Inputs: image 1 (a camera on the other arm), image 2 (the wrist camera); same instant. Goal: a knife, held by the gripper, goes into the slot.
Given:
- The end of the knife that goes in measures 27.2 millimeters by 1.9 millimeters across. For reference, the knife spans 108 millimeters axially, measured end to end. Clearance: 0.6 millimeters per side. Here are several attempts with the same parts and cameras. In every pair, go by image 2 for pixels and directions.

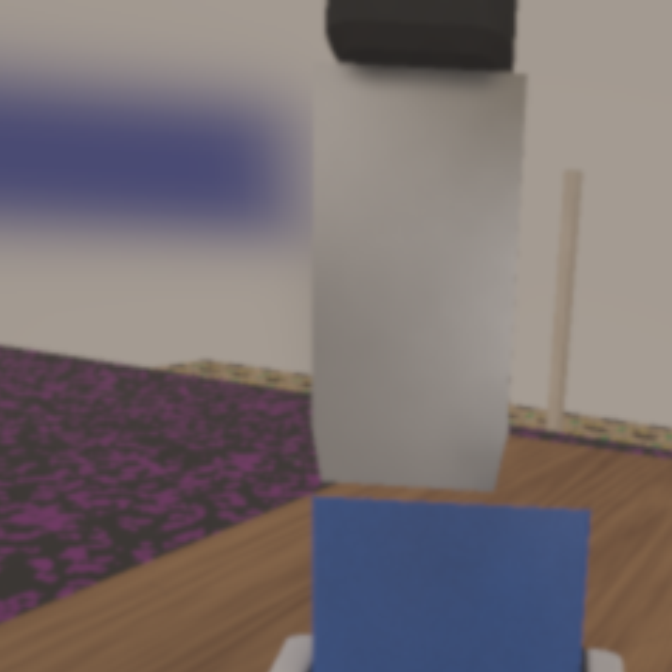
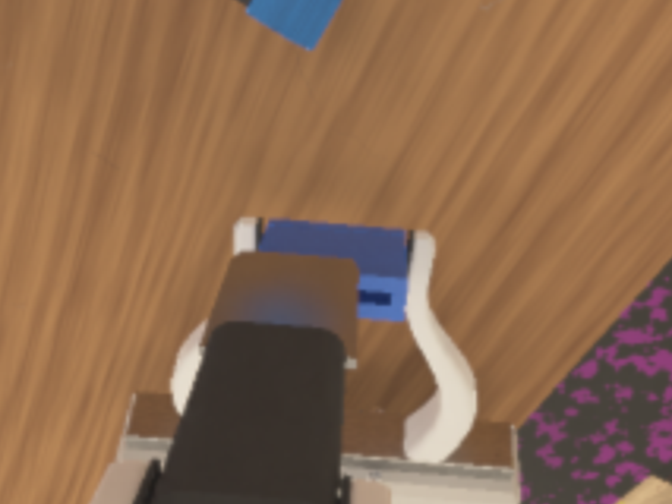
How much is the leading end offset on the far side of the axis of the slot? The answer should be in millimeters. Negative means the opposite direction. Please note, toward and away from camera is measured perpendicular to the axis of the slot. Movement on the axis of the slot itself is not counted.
-7.9

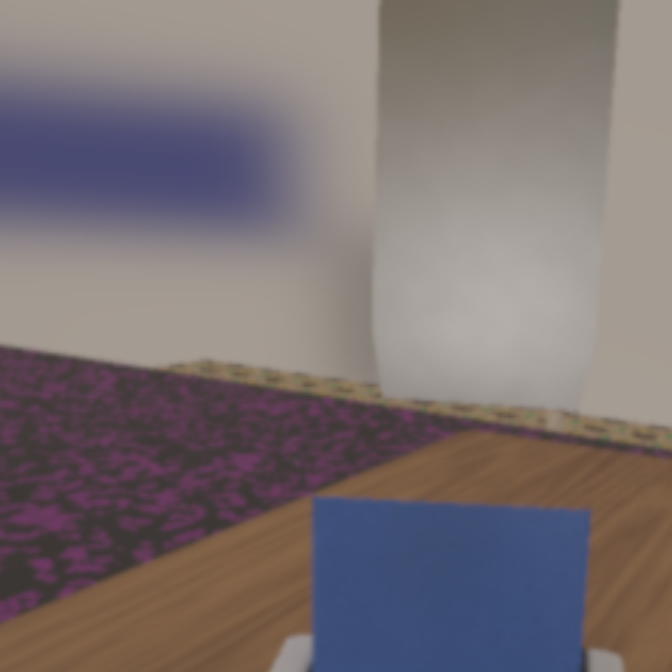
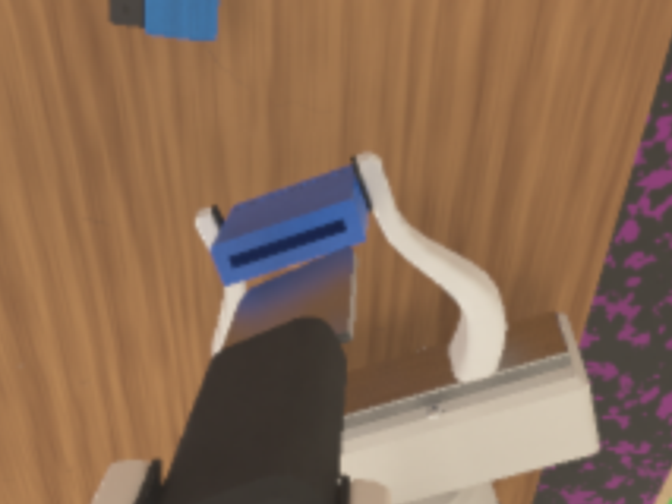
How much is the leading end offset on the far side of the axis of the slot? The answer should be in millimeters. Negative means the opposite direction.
0.5

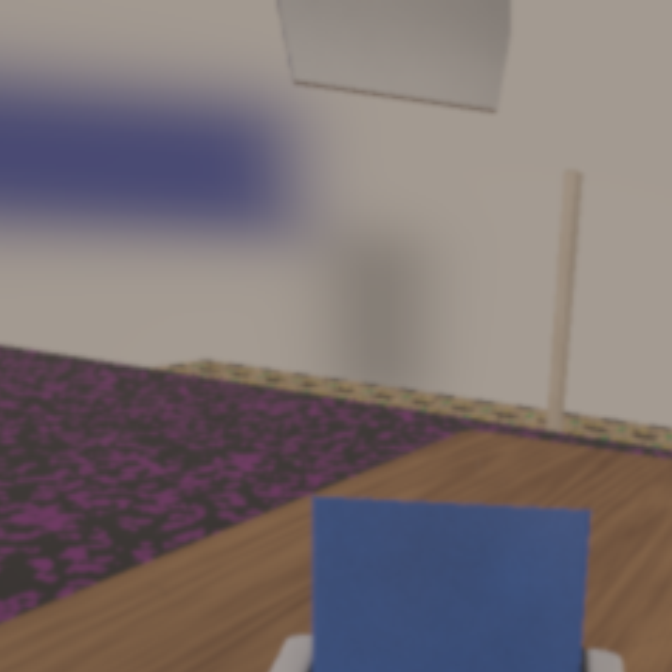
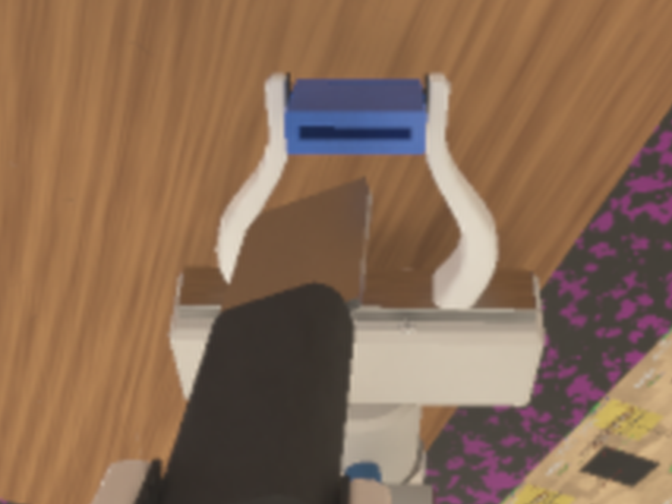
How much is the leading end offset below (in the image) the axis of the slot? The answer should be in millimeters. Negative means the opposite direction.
1.5

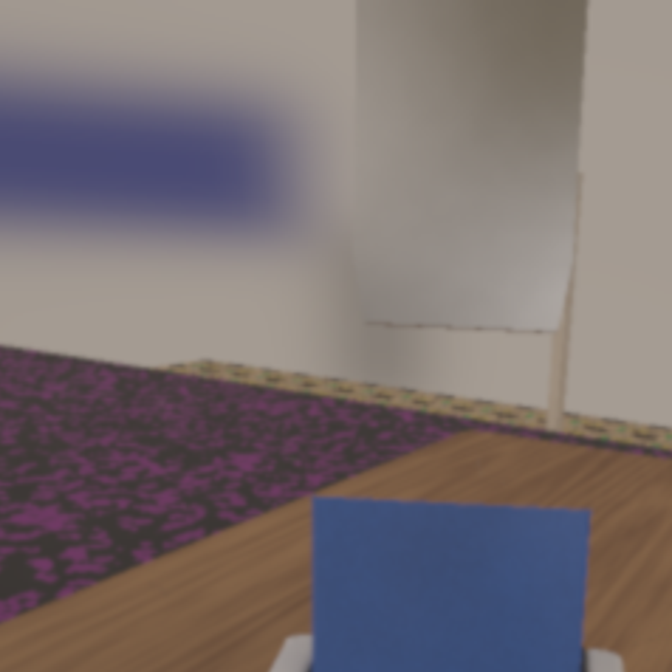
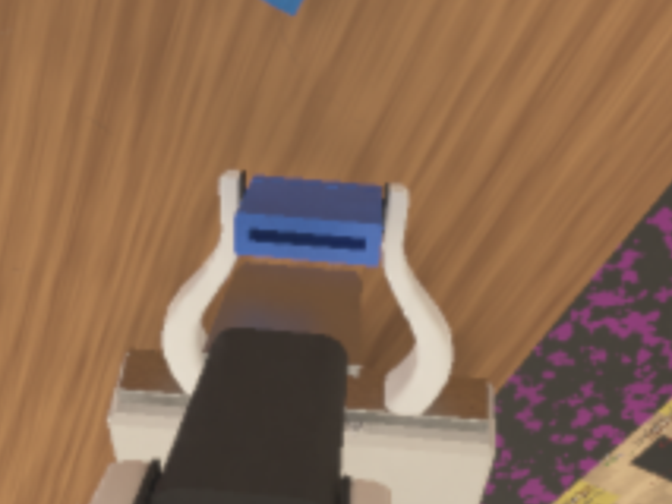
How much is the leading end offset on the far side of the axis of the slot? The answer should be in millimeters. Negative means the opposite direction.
0.0

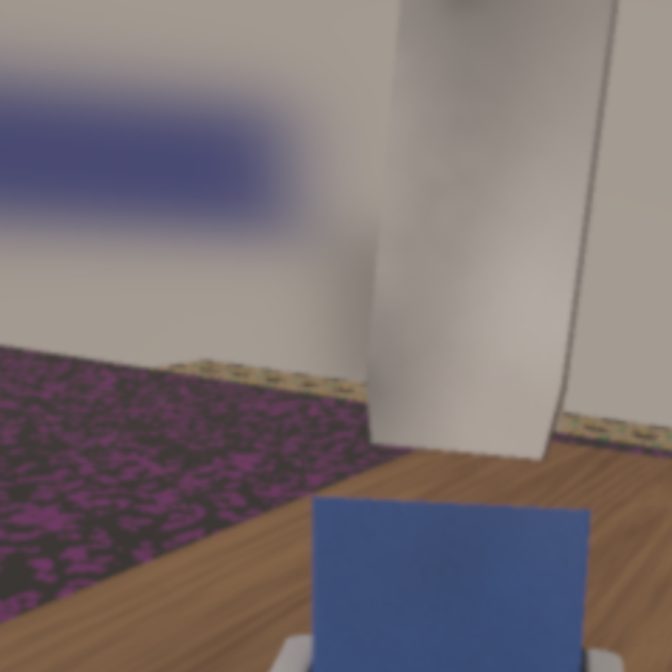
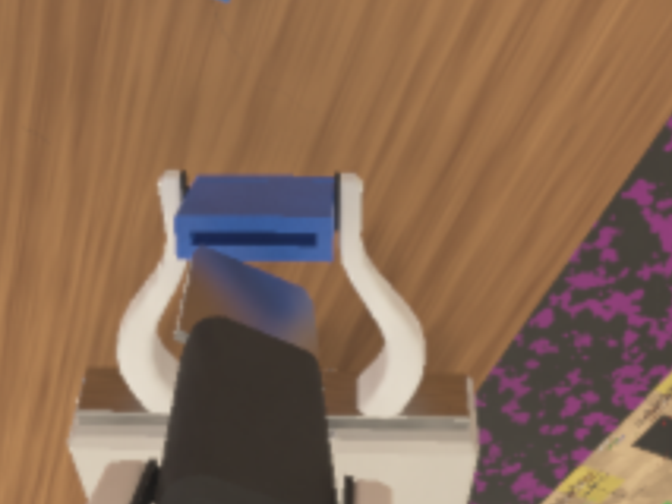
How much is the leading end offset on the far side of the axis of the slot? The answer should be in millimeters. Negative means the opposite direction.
4.4
